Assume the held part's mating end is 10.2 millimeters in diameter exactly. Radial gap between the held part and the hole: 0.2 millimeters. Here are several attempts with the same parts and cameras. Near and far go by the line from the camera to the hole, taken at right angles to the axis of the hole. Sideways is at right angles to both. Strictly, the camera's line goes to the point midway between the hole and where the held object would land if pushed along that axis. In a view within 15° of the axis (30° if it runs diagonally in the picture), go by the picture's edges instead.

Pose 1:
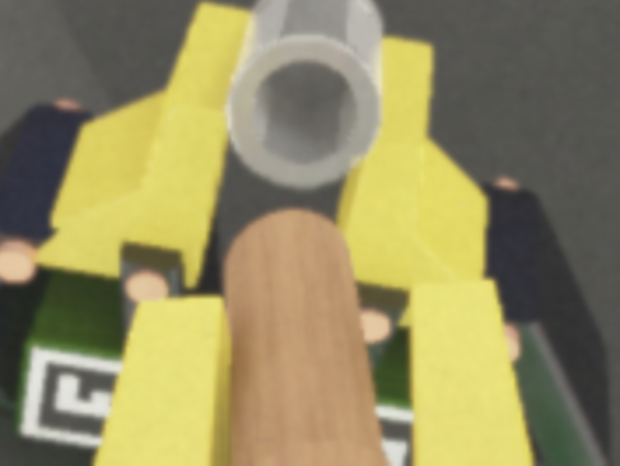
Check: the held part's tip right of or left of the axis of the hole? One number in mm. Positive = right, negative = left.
0.3
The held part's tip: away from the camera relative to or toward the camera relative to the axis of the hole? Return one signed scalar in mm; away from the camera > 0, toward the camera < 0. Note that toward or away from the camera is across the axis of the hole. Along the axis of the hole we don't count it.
2.0
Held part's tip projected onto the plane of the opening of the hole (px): [305, 132]

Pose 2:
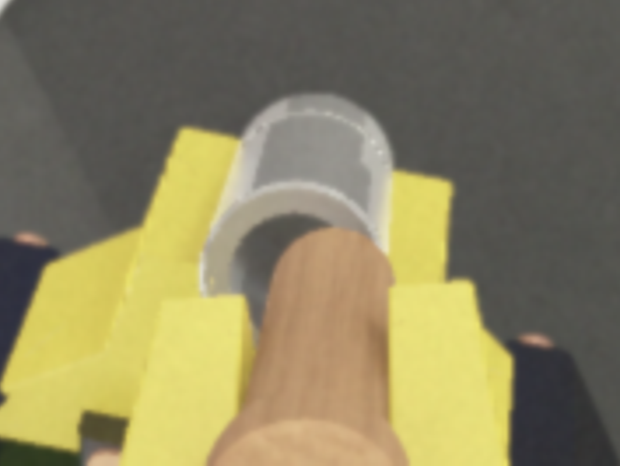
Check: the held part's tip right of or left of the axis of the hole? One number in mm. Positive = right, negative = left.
3.5
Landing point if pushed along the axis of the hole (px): [335, 277]

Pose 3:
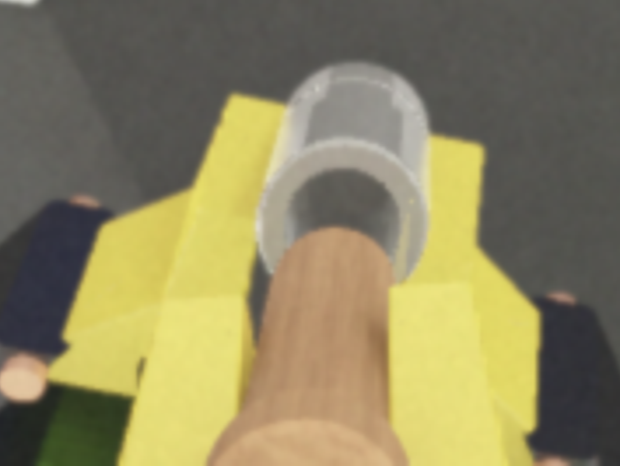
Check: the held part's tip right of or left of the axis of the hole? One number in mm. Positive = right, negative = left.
0.0
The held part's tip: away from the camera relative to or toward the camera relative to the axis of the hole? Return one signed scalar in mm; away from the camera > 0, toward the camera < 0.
0.0
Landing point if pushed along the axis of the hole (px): [342, 226]

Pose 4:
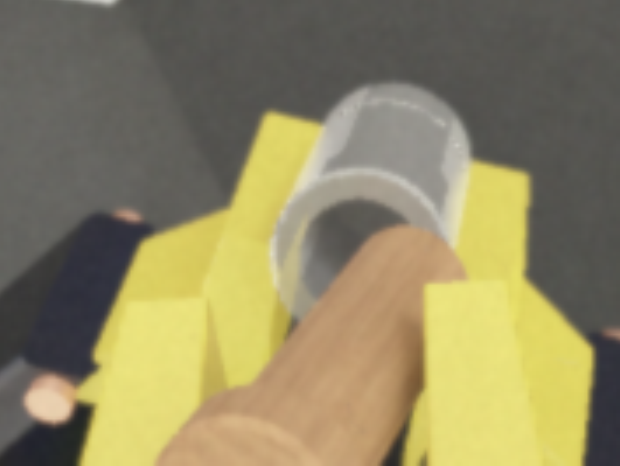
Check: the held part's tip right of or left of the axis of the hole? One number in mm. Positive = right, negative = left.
4.8
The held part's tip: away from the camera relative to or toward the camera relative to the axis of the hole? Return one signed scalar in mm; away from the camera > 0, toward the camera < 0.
-1.4
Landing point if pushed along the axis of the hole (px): [419, 261]

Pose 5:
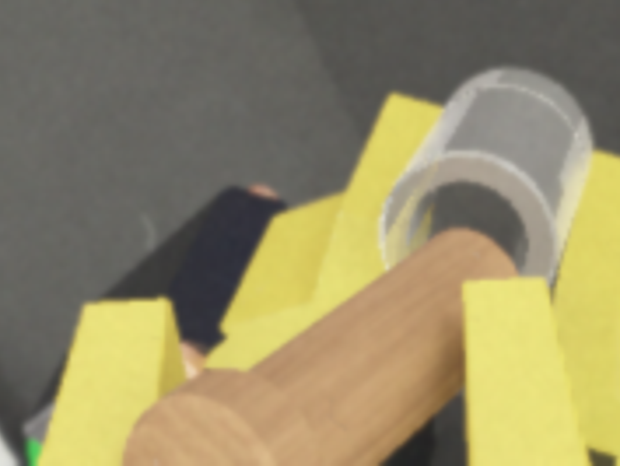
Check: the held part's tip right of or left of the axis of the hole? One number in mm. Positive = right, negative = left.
2.1
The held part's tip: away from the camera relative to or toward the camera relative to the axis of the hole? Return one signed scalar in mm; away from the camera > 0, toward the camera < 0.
0.8
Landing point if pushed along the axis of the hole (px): [485, 262]

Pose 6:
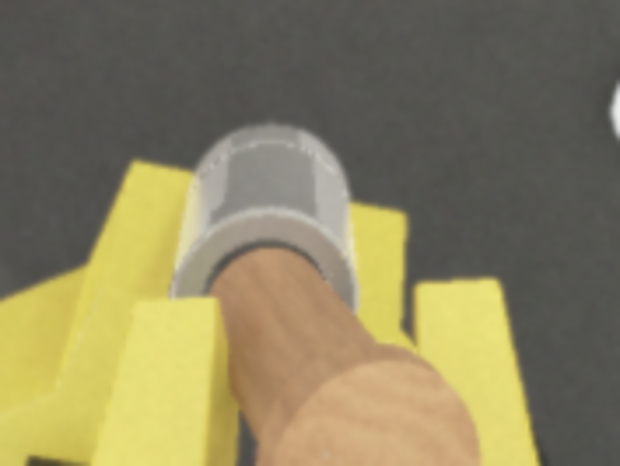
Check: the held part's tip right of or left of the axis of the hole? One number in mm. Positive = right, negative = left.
-0.1
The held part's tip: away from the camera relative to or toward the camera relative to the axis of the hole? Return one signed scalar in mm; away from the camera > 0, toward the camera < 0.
0.1
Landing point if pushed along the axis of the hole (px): [263, 305]

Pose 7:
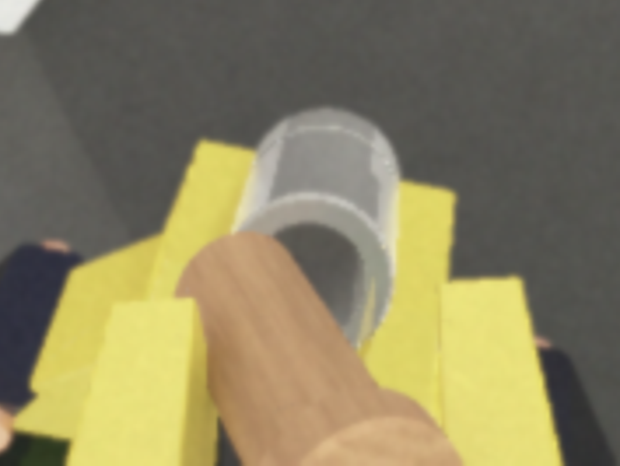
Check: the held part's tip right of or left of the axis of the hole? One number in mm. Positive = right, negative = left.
-6.0
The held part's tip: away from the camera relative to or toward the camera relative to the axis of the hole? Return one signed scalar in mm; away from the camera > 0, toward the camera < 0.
-3.3
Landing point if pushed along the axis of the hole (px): [249, 231]

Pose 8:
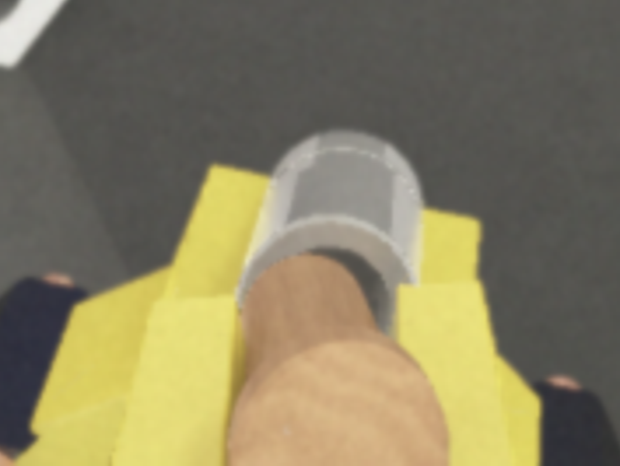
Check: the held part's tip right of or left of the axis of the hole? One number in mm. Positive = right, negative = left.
-1.9
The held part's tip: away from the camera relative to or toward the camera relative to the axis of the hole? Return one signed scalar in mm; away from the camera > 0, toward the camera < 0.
-0.2
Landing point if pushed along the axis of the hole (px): [305, 304]
